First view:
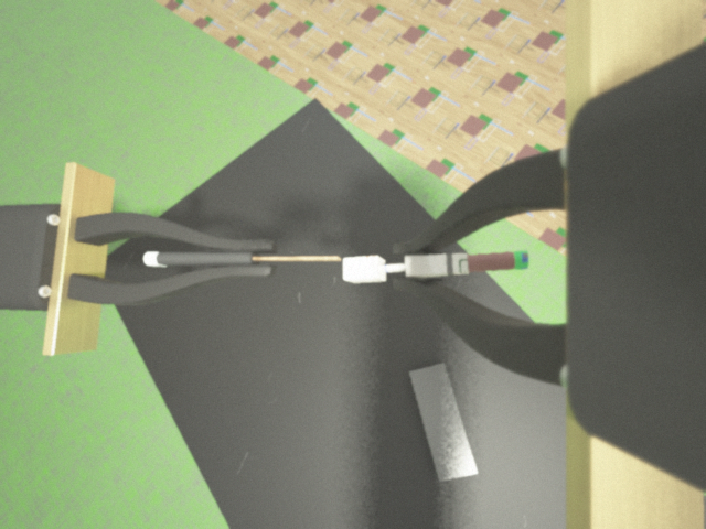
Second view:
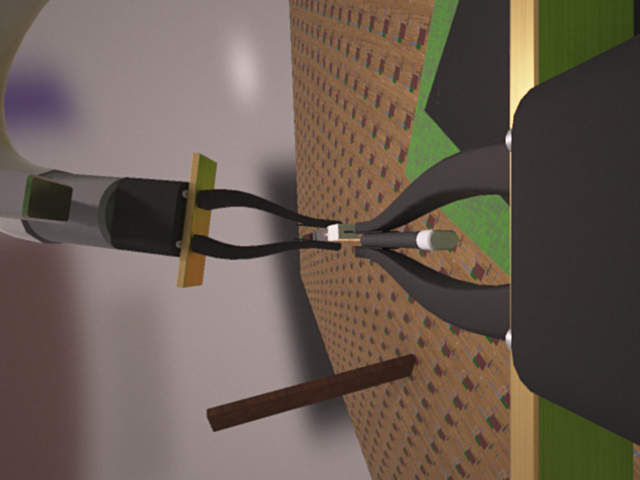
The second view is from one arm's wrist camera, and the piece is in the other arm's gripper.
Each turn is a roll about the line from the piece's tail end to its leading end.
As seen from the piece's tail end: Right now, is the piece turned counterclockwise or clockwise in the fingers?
clockwise
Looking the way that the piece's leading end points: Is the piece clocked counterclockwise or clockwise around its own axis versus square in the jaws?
clockwise
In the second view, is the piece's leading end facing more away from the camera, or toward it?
toward
